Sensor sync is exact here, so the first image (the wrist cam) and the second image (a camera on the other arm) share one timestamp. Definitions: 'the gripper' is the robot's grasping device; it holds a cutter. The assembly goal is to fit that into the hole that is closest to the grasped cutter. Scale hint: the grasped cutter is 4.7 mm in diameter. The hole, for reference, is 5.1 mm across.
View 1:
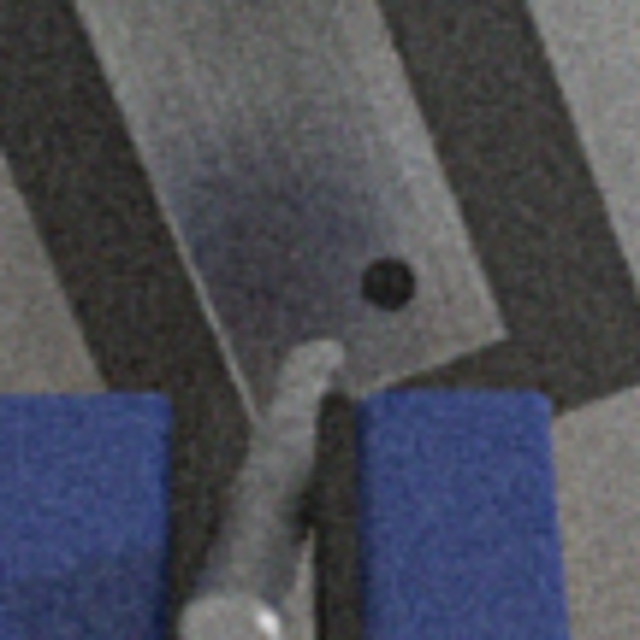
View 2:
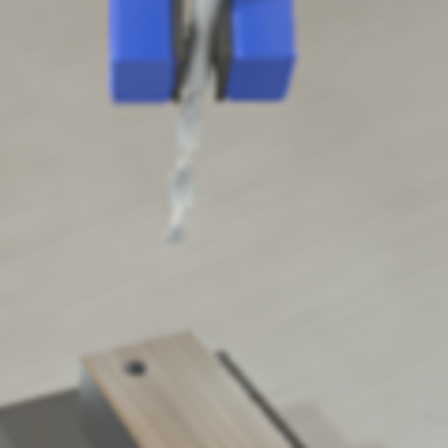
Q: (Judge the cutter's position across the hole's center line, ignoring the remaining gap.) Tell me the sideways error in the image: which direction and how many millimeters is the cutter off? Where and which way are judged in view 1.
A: Left, 7 mm
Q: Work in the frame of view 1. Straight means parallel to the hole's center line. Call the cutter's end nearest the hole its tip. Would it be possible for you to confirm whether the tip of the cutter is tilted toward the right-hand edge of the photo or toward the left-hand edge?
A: It is tilted toward the right-hand edge.
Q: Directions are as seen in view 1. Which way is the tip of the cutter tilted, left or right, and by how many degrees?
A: Right, 6 degrees
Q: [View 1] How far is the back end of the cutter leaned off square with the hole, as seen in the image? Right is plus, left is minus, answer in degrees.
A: -6°
